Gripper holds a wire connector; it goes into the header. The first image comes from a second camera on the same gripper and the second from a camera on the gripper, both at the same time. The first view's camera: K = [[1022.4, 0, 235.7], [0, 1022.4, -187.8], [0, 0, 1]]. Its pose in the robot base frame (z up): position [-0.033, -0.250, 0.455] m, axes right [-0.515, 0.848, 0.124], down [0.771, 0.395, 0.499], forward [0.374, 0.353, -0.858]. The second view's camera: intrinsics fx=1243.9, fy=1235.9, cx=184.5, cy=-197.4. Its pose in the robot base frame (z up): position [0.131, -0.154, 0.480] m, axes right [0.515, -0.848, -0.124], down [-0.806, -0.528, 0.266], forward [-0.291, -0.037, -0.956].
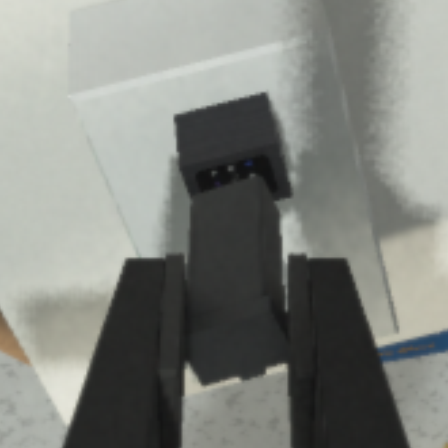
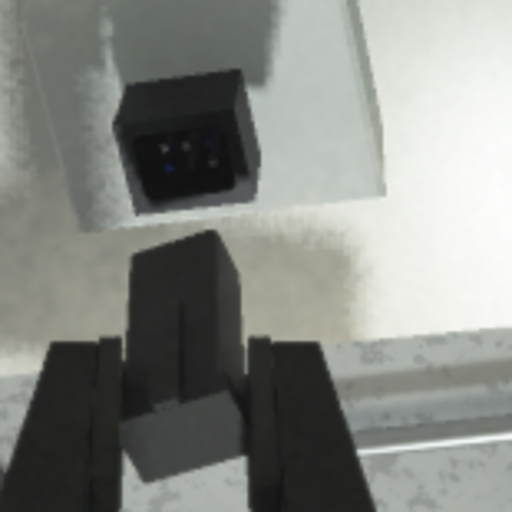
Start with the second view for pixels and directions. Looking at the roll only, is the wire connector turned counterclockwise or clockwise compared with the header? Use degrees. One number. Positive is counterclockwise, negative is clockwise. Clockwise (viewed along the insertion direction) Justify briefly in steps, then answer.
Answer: Across its tip, its midline runs from (142, 278) to (228, 251)
Matched to the header, that would run from (139, 273) to (230, 257)
So it's rolled about 9° counterclockwise
Answer: 9
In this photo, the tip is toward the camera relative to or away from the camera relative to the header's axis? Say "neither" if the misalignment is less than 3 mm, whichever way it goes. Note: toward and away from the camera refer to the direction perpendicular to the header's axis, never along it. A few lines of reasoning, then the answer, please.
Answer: The second view: tip at (185, 265), header at (183, 163)
The first view: tip at (235, 205), header at (237, 182)
Let g be the gap along the axis, d the offset away from the second view's camera, and s the offset to the right in the second view
s ≈ 2.4 mm
In the second view it looks 9.9 mm out along the axis: 0.54 g + 0.84 d - 0.01 s = 9.9
In the first view it looks 2.7 mm out along the axis: 0.77 g - 0.61 d - 0.18 s = 2.7
Solving: g = 8.9 mm, d = 6.1 mm
Answer: Away
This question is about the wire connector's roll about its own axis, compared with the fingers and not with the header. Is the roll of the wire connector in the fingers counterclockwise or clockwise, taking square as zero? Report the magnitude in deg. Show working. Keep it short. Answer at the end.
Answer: Across its tip, its midline runs from (142, 278) to (228, 251)
Square in the fingers, that would run from (138, 265) to (231, 265)
So it's rolled about 22° counterclockwise
Answer: Counterclockwise, 22°
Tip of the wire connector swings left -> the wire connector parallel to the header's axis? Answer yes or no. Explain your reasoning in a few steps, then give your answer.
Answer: Tip at (185, 265)
20 mm back along its center line: (185, 427)
If it were straight, that would be at (157, 404)
The difference has a component of 32.5 px right
At about 11.25 px/mm, that's 32.5 / 11.25 = 2.9 mm
Its back end leans asin(2.9 / 20) = 8° that way, so its tip points left
Answer: No
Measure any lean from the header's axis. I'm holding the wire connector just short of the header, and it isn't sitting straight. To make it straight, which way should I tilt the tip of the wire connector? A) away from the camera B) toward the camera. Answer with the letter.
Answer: A
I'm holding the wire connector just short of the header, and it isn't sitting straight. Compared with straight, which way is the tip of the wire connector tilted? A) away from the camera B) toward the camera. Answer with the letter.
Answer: B
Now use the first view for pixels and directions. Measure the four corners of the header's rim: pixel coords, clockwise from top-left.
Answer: (193, 172), (267, 153), (279, 192), (207, 210)
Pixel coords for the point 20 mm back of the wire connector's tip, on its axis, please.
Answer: (235, 340)
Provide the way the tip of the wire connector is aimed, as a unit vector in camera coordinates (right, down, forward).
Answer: [0.00, -0.39, 0.92]
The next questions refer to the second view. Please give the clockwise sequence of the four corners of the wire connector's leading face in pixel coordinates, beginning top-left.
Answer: (128, 253), (215, 225), (241, 277), (156, 303)
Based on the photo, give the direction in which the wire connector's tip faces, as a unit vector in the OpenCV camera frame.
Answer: [0.00, -0.39, 0.92]
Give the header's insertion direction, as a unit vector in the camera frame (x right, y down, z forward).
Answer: [0.12, -0.27, 0.96]
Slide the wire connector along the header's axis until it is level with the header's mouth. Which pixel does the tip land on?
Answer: (195, 215)
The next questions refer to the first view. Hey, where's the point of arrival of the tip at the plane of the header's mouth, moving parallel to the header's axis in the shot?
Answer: (227, 150)
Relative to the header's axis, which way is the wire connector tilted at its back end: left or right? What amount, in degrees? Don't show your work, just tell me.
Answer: Left, 6°
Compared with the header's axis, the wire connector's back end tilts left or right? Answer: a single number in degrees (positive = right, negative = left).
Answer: -6
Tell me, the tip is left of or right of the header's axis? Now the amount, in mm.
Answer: Left, 0.6 mm
